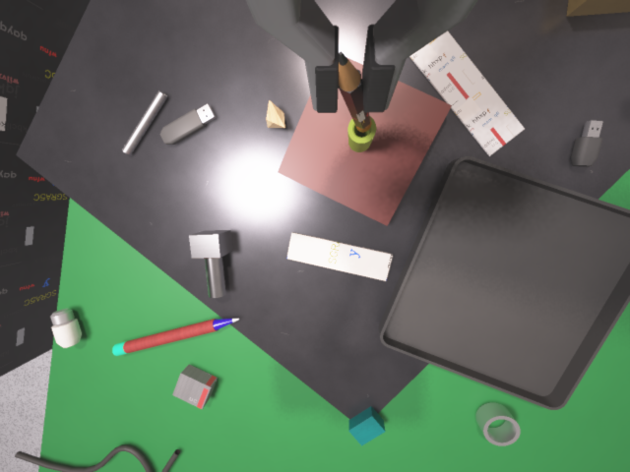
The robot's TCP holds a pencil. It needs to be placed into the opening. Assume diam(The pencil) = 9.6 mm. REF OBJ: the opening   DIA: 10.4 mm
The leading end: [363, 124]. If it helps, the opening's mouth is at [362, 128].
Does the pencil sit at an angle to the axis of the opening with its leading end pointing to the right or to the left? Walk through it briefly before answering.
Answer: Leading end at [363, 124]
50 mm back along its center line: [355, 99]
If it were straight, that would be at [369, 98]
The difference has a component of 13.6 px to the left
At about 2.28 px/mm, that's 13.6 / 2.28 = 6.0 mm
Its top leans asin(6.0 / 50) = 7° that way, so its leading end points to the right
Answer: right

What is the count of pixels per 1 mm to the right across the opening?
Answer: 1.6

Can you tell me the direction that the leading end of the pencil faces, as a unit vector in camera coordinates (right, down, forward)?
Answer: [0.24, -0.16, 0.96]

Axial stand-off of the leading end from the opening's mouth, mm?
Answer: Hard to tell from nearly end-on: about 0 to 11 mm. A side view would help.

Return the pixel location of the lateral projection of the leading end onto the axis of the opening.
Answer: [362, 126]

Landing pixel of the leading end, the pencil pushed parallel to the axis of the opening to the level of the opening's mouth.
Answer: [363, 126]

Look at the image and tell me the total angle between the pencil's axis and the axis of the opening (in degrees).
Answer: 7°
